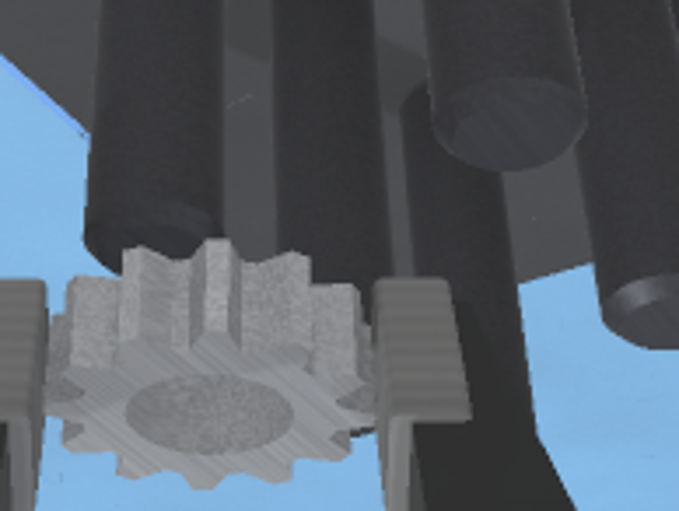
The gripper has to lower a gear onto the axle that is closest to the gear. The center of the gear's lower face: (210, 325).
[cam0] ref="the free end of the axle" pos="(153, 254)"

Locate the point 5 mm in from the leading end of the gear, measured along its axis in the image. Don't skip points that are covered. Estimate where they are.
(209, 382)
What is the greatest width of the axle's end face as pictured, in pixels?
110 px
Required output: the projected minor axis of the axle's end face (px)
58 px
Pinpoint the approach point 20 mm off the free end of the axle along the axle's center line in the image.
(145, 489)
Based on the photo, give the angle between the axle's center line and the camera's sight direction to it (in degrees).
59°
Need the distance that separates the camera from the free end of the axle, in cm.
16.1 cm
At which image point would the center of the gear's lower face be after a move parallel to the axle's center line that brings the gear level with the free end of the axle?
(211, 264)
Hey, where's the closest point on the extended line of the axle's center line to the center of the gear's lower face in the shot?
(151, 315)
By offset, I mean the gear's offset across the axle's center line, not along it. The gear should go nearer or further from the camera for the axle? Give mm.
Nearer, 1.5 mm.
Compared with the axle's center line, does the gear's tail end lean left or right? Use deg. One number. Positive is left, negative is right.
0
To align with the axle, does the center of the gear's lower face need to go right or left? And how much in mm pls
Left, 4.9 mm
